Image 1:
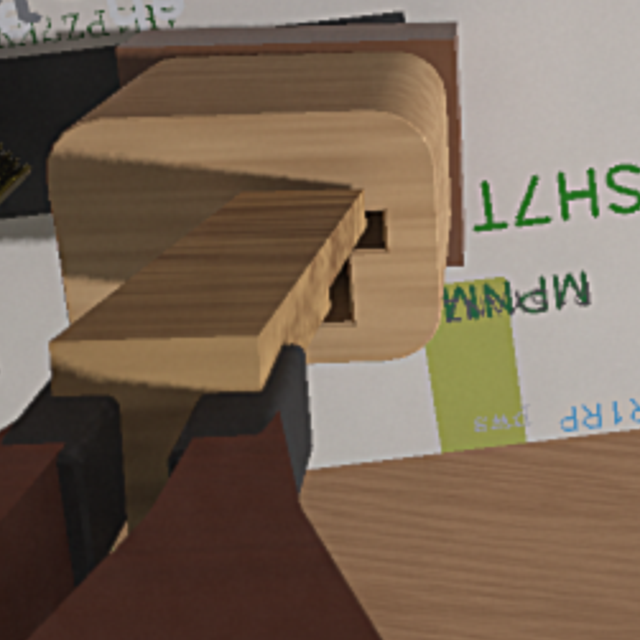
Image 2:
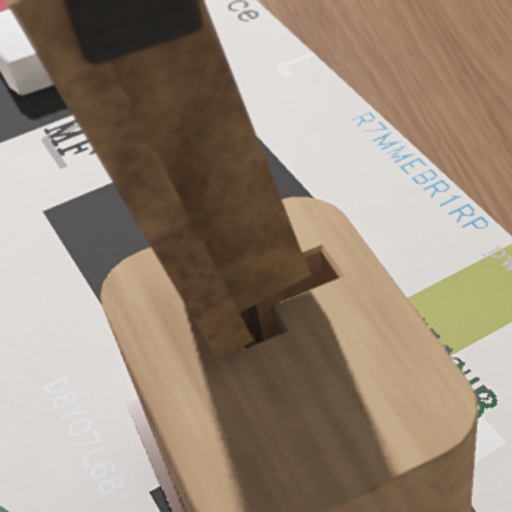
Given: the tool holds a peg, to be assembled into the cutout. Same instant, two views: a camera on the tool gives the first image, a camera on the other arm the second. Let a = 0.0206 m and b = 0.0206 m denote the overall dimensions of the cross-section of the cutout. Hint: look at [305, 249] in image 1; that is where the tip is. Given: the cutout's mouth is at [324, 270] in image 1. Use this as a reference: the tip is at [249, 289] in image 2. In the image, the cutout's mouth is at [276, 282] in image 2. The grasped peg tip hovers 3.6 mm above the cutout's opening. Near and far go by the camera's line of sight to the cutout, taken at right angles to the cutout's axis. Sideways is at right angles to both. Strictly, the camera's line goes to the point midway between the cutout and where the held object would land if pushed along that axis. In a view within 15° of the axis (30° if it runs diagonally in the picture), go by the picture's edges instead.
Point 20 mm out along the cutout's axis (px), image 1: [303, 329]
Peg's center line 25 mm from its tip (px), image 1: [268, 298]
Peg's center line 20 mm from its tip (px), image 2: [210, 209]
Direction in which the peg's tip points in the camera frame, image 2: [0.16, 0.55, 0.82]
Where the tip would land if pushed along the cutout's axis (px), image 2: [252, 303]
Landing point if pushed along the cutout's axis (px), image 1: [309, 240]

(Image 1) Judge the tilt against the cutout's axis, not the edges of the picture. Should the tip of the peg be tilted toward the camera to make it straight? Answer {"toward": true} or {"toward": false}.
{"toward": true}

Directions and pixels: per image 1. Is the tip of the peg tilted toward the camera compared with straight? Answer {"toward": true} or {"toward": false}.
{"toward": false}

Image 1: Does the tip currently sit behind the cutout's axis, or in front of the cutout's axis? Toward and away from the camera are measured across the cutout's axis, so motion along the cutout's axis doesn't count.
In front

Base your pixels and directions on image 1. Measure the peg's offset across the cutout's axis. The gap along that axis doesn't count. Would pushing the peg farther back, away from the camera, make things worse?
No

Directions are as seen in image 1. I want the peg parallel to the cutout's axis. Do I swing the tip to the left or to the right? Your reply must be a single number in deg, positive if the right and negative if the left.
-5

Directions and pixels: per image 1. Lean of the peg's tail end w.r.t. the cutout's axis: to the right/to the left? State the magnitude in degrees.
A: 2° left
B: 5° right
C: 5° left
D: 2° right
C

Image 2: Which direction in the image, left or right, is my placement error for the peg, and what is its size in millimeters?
Left, 4.8 mm

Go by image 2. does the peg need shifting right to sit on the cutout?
yes

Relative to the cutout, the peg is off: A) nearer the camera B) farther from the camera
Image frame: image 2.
A
